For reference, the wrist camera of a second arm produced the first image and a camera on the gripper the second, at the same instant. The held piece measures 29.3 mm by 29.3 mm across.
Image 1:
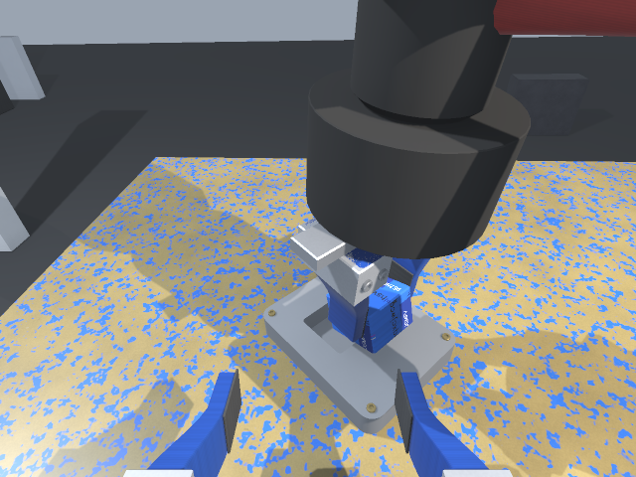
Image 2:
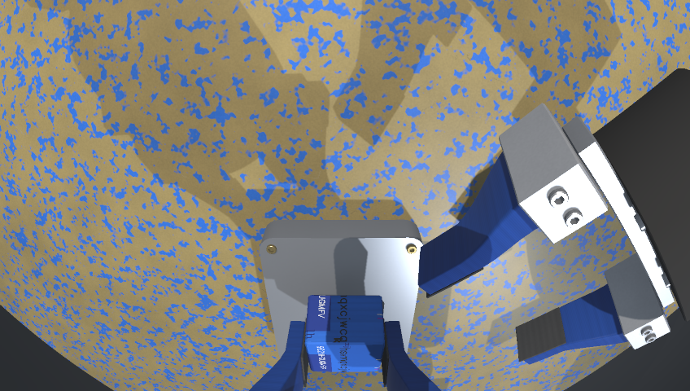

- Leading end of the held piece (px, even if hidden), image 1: (372, 325)
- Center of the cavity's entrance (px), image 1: (340, 321)
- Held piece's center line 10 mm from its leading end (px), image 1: (370, 309)
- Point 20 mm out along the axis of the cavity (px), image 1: (341, 296)
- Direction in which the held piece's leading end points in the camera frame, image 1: [0.18, 0.88, 0.44]
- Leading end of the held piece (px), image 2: (345, 312)
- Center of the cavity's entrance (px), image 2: (351, 322)
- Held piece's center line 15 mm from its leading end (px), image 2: (345, 344)
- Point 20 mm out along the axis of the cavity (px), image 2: (351, 355)
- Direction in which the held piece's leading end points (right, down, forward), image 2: [0.00, -0.67, 0.74]
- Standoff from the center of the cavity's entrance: 12 mm
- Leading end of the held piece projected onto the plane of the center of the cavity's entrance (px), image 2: (345, 293)
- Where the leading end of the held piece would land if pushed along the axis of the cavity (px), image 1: (371, 340)
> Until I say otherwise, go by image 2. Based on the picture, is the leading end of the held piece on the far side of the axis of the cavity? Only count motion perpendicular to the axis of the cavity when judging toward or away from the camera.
No
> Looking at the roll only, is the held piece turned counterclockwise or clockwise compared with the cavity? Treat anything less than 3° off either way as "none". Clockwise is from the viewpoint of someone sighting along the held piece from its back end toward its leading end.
none
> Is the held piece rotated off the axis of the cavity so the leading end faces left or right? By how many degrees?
0°
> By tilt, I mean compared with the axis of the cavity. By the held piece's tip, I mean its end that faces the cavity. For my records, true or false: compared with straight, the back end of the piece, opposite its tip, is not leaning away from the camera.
False
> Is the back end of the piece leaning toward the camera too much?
No
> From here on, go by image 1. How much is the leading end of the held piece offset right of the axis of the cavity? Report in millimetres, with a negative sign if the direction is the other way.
17
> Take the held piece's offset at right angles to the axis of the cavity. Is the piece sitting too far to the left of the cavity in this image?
No
